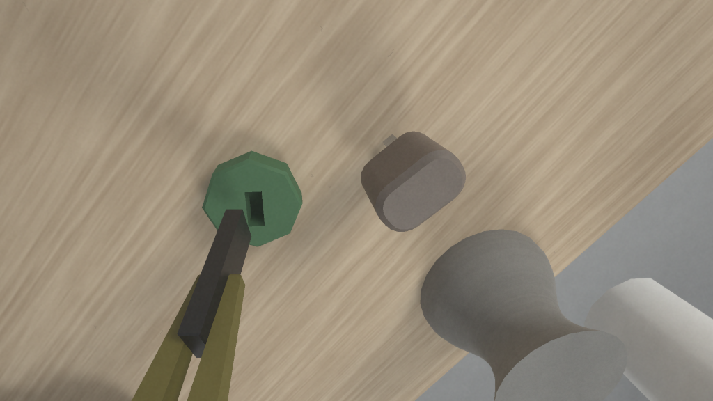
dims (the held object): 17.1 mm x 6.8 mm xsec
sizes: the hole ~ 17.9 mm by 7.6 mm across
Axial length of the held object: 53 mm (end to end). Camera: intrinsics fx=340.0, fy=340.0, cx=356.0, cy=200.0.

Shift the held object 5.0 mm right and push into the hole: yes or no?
No. Swing the held object's tail end 3 degrees right and 21 degrees to the near side, pivoting on its tip. Twist it 3 degrees clockwise, as seen from its tail end. Then make that move, and guide it straight in.

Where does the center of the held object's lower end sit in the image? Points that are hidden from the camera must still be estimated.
(239, 222)

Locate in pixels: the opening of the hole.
(254, 209)

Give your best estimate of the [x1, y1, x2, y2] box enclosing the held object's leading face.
[227, 209, 250, 235]

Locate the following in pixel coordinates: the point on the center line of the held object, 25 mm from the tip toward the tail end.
(222, 272)

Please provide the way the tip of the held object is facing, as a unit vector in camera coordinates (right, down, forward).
[0.00, -0.69, 0.72]

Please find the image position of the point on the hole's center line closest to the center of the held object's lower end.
(251, 225)

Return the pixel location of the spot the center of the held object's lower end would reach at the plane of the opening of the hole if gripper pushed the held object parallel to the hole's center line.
(243, 207)
